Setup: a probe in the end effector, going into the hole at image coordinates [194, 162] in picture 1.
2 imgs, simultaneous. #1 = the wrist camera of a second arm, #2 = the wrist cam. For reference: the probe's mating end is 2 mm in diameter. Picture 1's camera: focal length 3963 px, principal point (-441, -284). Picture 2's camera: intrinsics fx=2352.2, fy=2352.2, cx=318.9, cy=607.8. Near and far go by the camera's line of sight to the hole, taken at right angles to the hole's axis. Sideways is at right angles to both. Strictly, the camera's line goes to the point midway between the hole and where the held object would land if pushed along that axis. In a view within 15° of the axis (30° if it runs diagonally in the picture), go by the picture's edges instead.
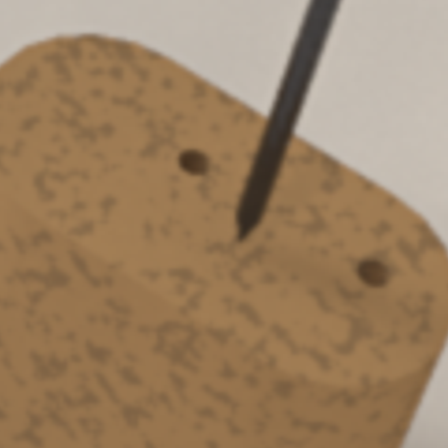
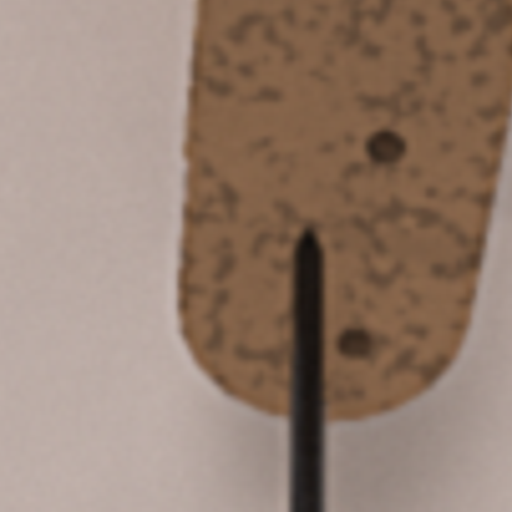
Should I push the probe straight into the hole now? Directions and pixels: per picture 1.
Not yet. Move the probe 5 mm left and 5 mm farther from the camera. Then push it straight in.
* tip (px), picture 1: (239, 240)
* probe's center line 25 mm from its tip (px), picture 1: (323, 7)
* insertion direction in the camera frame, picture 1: [-0.09, 0.70, 0.71]
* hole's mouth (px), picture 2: (385, 147)
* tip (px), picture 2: (308, 226)
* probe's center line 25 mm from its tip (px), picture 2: (307, 487)
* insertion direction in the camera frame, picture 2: [0.00, -0.68, 0.74]
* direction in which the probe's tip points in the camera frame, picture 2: [0.00, -0.68, 0.74]
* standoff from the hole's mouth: 0 mm
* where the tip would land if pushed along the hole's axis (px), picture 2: (308, 225)
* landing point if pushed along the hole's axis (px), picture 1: (239, 241)

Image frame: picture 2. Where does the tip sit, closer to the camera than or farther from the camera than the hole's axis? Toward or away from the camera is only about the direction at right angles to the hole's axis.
farther

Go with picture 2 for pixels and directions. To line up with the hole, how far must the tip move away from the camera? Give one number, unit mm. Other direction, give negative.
-5
